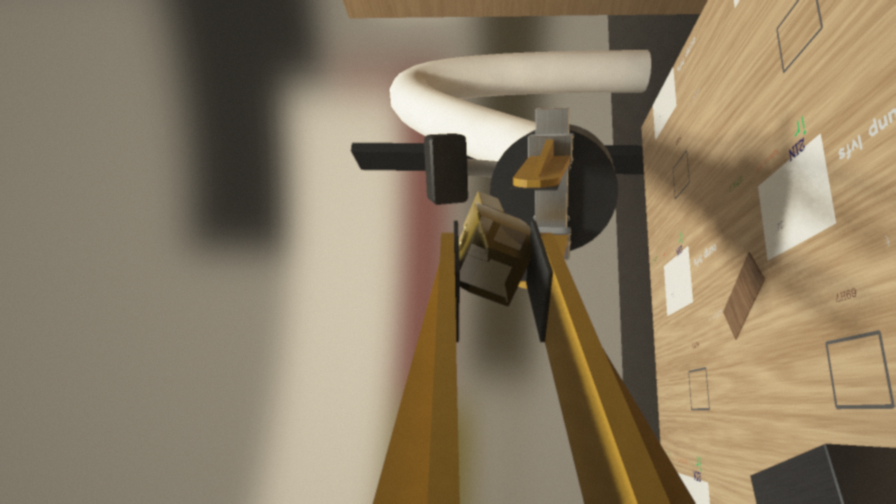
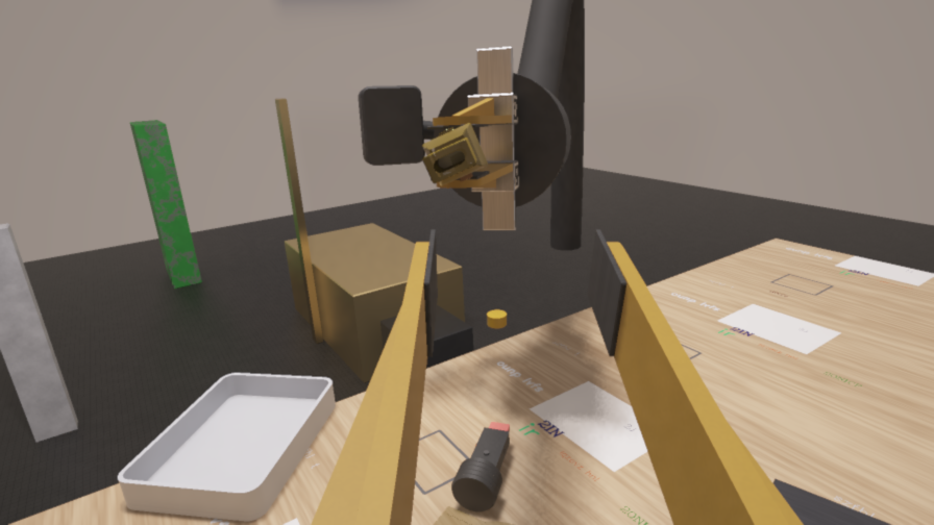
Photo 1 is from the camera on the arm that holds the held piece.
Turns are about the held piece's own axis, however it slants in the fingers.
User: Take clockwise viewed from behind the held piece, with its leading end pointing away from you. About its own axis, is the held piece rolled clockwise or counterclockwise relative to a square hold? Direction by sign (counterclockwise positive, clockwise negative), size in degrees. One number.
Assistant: -22
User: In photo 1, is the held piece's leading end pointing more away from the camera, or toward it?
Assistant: Away
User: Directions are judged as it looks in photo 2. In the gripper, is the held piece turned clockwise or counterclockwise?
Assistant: Counterclockwise
